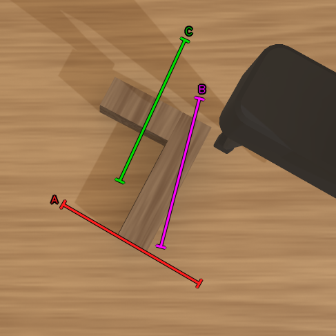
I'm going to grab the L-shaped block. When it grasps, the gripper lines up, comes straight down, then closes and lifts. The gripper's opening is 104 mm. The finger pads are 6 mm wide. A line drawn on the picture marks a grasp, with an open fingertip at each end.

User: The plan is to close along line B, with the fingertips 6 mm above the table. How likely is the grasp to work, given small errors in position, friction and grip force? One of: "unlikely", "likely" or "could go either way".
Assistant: unlikely
